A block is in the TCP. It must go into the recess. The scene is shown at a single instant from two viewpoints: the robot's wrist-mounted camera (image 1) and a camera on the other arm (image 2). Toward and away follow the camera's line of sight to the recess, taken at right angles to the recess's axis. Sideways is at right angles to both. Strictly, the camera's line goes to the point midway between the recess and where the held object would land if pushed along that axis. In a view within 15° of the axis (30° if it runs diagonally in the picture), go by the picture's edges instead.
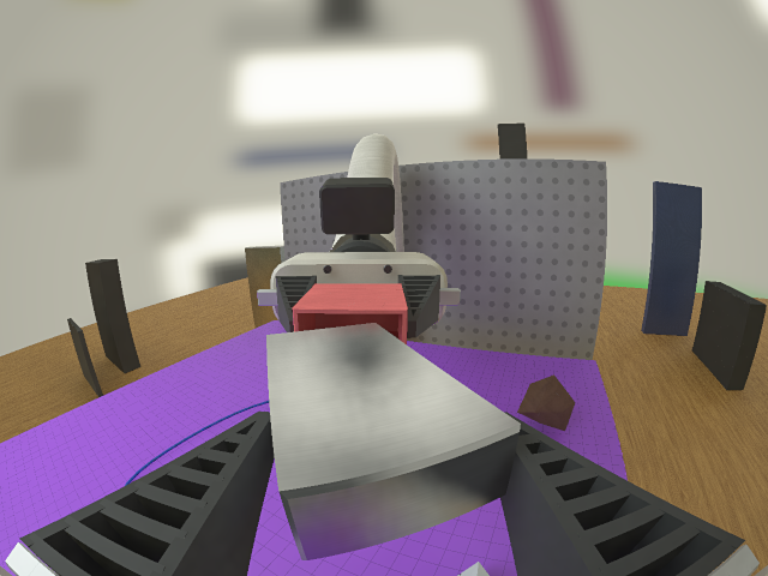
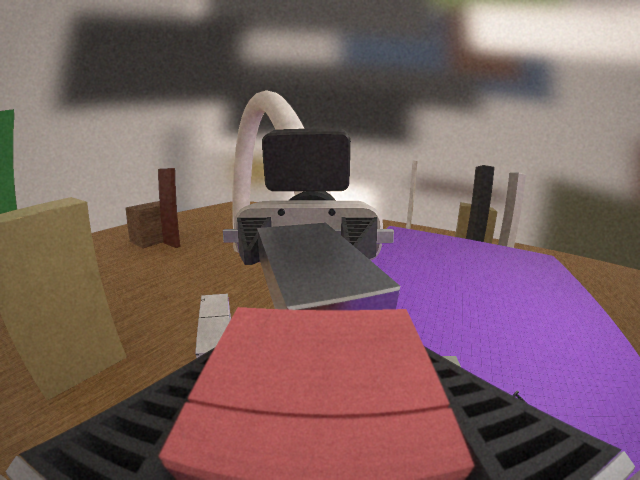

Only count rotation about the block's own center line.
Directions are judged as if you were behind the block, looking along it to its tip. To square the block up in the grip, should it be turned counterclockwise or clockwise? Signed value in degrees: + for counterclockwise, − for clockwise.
-2

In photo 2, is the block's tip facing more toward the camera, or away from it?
toward

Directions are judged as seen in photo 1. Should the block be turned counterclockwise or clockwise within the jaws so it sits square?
clockwise

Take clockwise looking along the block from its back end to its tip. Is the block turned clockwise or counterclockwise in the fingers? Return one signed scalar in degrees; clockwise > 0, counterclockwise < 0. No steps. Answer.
-2
